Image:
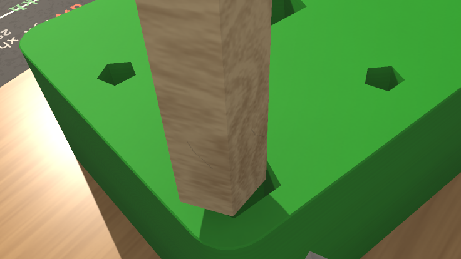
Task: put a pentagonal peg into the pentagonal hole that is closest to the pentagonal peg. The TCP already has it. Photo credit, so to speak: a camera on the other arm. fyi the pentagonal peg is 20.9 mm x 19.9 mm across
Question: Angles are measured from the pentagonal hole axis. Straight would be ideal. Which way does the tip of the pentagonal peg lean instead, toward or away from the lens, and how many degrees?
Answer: Away from the lens, 6°
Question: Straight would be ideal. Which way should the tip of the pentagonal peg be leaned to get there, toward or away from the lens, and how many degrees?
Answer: Toward the lens, 6°
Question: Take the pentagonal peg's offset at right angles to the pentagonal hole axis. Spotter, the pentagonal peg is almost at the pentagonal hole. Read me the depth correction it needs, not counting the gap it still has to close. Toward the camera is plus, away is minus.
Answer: -4 mm
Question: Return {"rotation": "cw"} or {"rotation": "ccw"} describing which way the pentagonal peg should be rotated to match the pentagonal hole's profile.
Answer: {"rotation": "cw"}
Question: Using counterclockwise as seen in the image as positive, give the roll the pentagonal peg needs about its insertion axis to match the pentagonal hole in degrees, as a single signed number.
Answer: -14
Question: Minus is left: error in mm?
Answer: -3 mm
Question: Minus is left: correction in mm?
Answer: 3 mm
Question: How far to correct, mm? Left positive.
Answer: -3 mm
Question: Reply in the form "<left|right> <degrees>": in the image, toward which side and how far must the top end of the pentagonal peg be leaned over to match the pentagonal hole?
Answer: left 4
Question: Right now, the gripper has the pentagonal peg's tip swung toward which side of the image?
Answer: Left
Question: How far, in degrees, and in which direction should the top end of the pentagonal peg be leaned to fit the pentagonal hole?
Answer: 4° to the left
